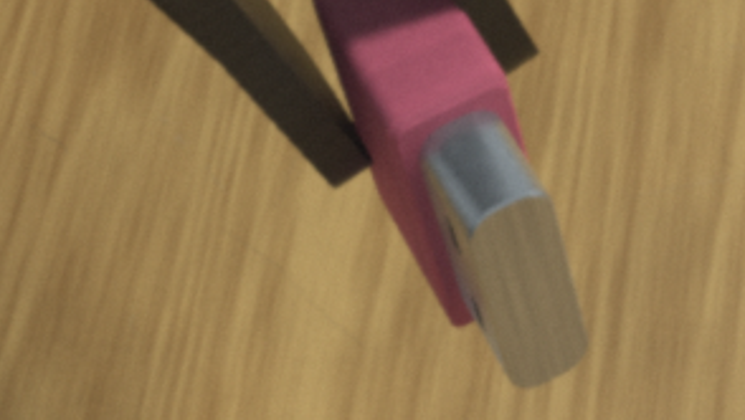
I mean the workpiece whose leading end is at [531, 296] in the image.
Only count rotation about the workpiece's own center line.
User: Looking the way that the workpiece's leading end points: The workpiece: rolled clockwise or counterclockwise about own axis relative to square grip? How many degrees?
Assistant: counterclockwise, 12 deg

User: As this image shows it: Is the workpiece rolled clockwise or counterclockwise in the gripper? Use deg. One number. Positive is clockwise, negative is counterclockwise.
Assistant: +12
